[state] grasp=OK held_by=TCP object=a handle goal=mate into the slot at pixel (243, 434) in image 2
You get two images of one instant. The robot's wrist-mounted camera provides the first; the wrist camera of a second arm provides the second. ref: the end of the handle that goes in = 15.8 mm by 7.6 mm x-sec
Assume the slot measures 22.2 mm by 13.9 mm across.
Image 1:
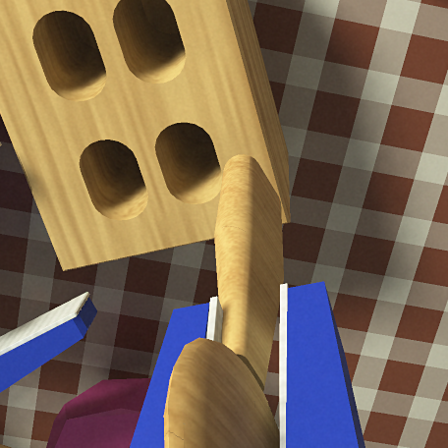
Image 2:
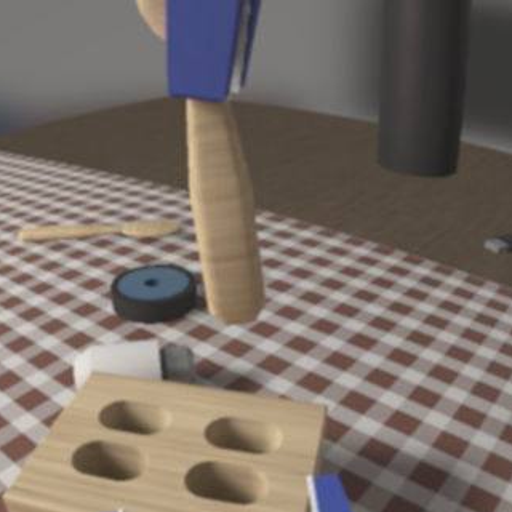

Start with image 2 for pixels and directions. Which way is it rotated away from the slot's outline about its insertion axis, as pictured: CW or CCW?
CCW

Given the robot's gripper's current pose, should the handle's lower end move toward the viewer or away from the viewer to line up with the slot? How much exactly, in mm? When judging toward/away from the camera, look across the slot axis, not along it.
18.3 mm toward

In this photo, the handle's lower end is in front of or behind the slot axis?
Behind

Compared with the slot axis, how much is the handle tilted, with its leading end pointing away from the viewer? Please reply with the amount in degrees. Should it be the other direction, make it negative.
-4

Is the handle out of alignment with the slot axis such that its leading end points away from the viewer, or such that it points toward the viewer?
Toward

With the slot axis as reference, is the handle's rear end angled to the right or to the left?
Left

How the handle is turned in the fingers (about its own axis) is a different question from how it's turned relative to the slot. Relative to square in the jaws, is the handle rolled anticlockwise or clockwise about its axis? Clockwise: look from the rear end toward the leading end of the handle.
Anticlockwise
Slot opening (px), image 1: (189, 164)
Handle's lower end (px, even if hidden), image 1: (252, 182)
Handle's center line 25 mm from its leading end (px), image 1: (250, 229)
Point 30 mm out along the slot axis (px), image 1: (176, 230)
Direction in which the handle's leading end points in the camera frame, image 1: [-0.02, -0.25, 0.97]
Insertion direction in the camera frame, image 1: [-0.02, -0.39, 0.92]
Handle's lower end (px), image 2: (239, 320)
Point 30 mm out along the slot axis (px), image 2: (243, 344)
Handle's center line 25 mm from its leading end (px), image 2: (227, 235)
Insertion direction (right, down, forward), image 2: [0.00, 0.82, 0.58]
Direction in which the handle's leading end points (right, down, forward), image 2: [0.13, 0.85, 0.51]
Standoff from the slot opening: 26.2 mm
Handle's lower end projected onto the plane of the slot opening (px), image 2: (239, 395)
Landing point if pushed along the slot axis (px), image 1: (255, 129)

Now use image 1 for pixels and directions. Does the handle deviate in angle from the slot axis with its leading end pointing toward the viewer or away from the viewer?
Away

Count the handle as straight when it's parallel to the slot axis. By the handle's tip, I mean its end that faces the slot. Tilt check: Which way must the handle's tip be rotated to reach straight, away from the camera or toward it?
The tip must be rotated 9° toward the camera.

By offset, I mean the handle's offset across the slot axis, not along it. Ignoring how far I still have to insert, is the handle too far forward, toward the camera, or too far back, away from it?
It's too far forward.

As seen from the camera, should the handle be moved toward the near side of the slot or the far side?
far
